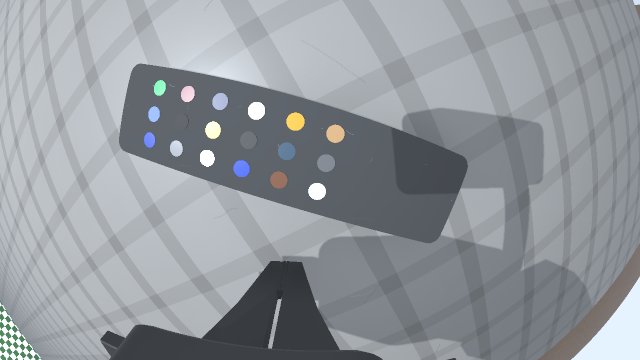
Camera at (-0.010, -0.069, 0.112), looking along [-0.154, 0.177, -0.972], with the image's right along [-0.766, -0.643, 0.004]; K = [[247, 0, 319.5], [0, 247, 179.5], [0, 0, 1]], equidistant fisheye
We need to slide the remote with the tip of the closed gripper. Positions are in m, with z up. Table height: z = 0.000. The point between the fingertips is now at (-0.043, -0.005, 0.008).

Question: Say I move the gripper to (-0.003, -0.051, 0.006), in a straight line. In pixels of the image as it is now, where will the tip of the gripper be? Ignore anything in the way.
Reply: (278, 142)

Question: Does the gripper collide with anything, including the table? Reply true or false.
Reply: true
